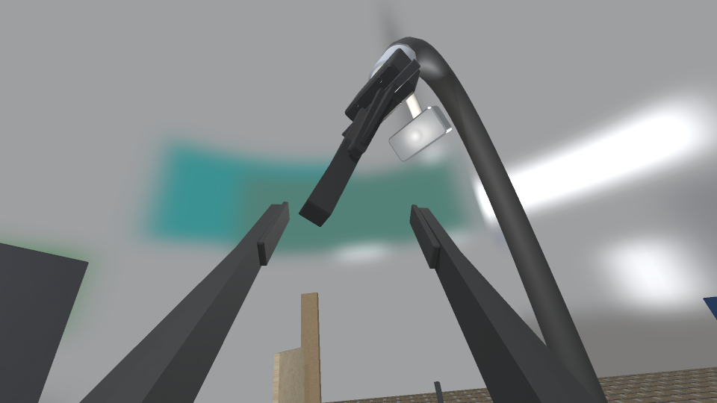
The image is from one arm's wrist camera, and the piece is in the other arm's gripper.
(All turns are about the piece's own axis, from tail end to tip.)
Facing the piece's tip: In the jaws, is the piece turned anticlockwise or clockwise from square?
anticlockwise

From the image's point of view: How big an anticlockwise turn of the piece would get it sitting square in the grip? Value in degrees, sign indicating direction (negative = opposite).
-10
